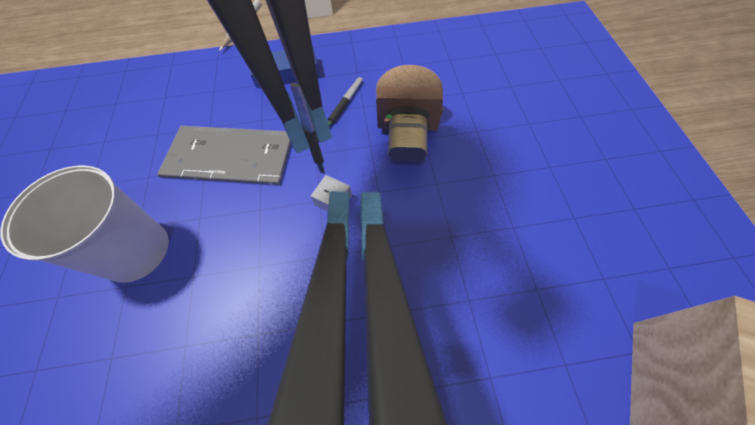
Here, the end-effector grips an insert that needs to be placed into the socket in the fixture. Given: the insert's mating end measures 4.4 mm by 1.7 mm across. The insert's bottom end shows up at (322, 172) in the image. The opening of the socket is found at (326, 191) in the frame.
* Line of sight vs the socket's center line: 33°
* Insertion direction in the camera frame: [0.03, 0.47, 0.88]
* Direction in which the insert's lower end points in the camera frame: [0.06, 0.52, 0.85]
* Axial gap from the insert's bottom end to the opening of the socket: 25 mm
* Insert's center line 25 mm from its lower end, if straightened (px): (315, 149)
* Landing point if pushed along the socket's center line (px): (328, 190)
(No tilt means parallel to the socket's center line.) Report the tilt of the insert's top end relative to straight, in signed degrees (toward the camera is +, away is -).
-4°
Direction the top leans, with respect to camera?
Away from the camera.
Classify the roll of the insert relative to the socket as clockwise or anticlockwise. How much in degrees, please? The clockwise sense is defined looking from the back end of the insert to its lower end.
Unclear from this view: somewhere between 18° clockwise and 30° anticlockwise. A closer look or another angle would help.
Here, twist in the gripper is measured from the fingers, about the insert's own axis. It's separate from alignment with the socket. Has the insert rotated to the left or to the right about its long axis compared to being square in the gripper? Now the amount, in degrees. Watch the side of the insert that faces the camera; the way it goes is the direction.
Unclear from this view: probably between 23° right and 71° right. A closer look or another angle would help.
